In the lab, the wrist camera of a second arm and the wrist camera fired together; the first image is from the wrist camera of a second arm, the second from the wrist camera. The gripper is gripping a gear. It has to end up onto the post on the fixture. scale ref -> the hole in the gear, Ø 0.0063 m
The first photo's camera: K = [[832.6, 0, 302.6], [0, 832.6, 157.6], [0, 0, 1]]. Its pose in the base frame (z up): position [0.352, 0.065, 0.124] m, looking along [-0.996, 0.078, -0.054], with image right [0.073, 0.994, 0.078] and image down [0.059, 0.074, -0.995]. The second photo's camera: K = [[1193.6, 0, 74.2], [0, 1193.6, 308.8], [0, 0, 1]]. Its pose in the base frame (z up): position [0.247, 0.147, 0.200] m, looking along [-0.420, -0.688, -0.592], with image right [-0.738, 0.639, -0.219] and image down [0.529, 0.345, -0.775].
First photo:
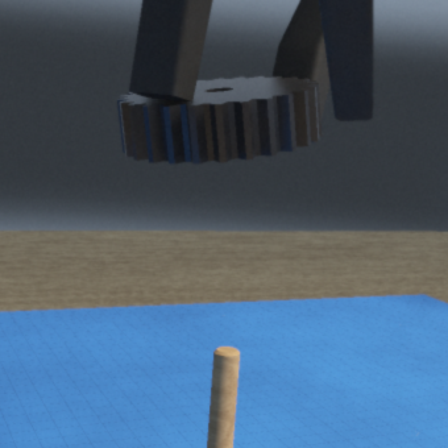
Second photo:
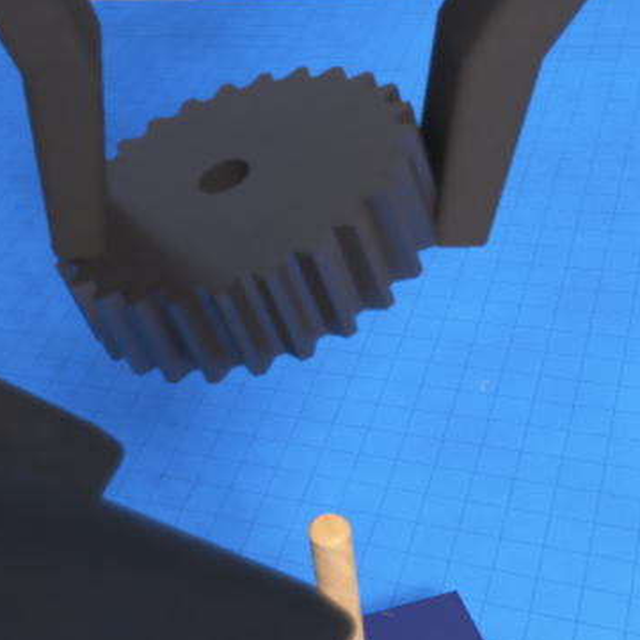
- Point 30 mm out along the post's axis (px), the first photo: (237, 217)
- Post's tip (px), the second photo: (328, 526)
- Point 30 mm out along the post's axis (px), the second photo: (306, 366)
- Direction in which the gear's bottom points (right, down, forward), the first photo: [0.07, 0.98, 0.21]
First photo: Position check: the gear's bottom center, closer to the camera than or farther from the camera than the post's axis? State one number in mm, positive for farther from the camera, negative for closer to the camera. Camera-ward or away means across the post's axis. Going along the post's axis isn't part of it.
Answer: -1.1
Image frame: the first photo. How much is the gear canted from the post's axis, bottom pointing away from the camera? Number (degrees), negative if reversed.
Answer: 9
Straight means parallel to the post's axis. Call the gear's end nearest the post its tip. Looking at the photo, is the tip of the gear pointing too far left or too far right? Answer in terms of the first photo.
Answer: It's pointing too far right.
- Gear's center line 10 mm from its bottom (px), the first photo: (219, 96)
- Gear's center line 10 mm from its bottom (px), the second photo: (228, 186)
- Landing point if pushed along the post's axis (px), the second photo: (300, 517)
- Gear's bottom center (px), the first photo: (223, 141)
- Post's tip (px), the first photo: (227, 349)
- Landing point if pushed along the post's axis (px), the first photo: (208, 349)
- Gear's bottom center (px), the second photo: (258, 253)
